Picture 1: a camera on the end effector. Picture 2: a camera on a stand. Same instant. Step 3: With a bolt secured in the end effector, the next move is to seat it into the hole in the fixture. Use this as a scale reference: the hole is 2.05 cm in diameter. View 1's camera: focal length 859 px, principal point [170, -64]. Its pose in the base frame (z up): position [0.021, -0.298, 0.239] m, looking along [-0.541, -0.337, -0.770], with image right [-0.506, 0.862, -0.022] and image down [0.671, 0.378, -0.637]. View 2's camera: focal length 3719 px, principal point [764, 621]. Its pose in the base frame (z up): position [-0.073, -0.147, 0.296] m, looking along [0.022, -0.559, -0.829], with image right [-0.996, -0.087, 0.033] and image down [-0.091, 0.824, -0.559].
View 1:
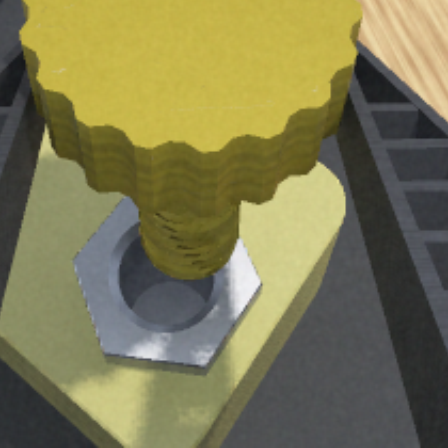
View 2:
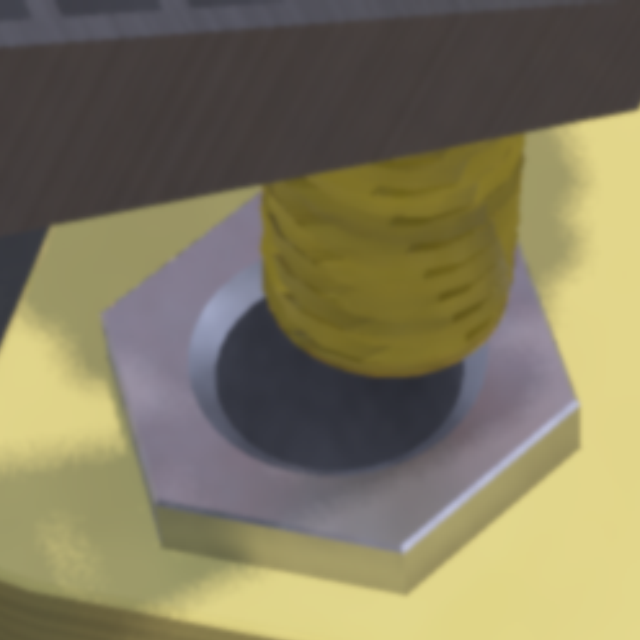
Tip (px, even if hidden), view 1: [189, 234]
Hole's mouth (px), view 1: [166, 271]
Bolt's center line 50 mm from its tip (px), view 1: [189, 92]
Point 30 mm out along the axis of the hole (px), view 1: [161, 216]
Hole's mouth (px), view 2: [338, 355]
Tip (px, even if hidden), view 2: [387, 286]
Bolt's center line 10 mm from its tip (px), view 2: [390, 201]
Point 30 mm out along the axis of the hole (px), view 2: [313, 109]
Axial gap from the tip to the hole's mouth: 13.0 mm
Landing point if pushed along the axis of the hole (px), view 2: [395, 387]
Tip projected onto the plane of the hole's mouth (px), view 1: [189, 256]
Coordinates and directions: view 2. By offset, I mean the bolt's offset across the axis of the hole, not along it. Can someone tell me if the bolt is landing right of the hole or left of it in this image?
It's landing right of it.
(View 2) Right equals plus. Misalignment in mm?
4.4 mm
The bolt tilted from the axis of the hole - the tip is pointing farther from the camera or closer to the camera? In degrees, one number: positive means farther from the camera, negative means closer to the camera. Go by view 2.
-1.0
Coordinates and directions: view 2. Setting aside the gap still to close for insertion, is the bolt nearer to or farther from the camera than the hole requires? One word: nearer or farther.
nearer
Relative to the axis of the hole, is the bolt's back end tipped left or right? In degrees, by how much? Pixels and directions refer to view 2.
Right, 4.7°
